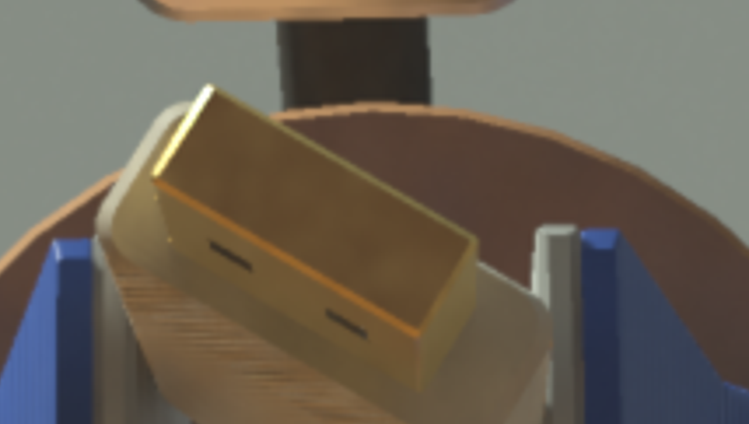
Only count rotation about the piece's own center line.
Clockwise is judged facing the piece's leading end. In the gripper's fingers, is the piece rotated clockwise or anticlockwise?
Clockwise
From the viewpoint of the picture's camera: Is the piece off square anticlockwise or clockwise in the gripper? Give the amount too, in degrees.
32 degrees clockwise
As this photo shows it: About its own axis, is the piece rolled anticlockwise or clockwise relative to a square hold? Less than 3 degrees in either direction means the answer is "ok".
Clockwise
